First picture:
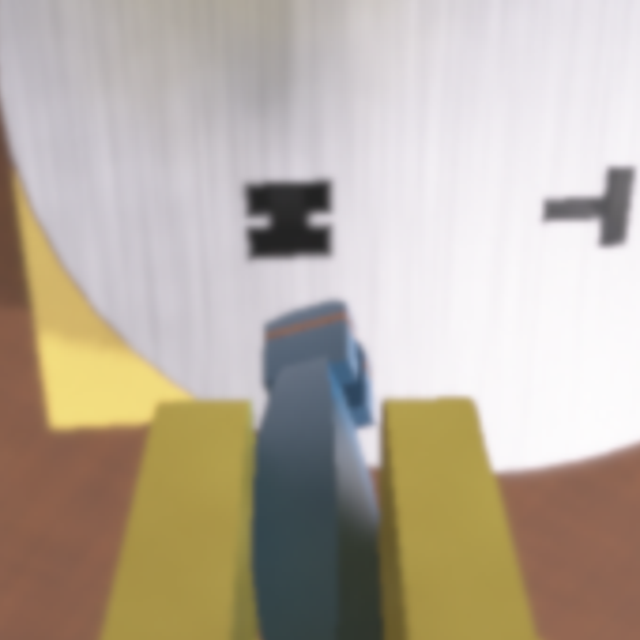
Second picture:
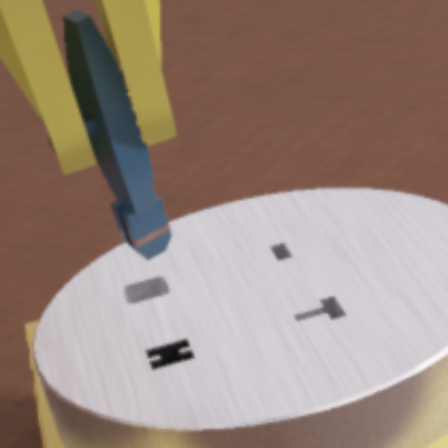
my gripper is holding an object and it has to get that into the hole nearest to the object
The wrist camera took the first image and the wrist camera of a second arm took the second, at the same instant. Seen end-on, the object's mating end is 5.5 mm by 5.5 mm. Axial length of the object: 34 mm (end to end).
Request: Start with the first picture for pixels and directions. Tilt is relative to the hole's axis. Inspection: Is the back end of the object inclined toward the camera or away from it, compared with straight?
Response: The back end is inclined 4° away from the camera.
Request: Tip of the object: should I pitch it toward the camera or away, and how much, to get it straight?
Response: Away, 4°
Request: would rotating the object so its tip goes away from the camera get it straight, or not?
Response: yes
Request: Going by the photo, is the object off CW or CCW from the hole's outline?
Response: It's off 18° CCW.
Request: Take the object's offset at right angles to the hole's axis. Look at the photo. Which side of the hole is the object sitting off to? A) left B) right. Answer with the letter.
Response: B
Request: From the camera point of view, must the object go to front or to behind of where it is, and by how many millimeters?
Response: To behind, 1 mm
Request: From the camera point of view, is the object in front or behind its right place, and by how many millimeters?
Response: In front, 1 mm
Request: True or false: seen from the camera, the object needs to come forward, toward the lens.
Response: False
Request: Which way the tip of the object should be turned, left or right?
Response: It should be turned to the left.
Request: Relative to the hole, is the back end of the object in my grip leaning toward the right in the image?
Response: No
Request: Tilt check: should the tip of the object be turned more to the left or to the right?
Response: left
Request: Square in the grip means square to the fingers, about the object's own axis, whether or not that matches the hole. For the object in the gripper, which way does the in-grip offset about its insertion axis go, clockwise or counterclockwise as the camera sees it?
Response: counterclockwise
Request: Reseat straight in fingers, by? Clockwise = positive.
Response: +18°
